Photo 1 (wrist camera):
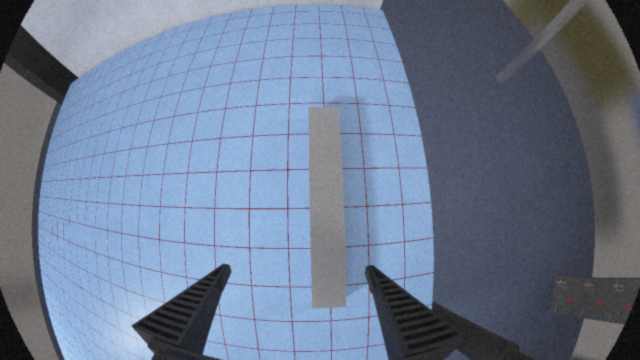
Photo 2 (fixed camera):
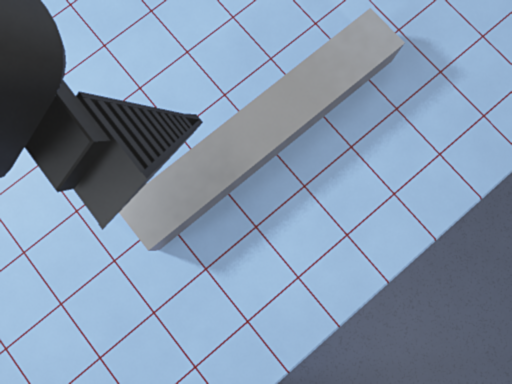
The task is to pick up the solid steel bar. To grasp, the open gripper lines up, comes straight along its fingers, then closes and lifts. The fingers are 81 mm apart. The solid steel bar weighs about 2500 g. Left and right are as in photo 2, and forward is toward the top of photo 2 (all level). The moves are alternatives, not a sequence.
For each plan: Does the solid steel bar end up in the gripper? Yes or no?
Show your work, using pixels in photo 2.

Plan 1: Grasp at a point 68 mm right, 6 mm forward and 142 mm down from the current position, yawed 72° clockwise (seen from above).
Open fingertips: [248, 177] and [301, 97]
Their height above the table: 15 mm
Way in: a finger hits the solid steel bar at [292, 81].
Answer: No

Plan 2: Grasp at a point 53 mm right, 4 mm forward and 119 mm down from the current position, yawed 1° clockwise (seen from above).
Open fingertips: [225, 90] and [290, 170]
Their height above the table: 37 mm
Way in: clear.
Between the pads: nothing. They close 7 mm short of it.
Answer: No
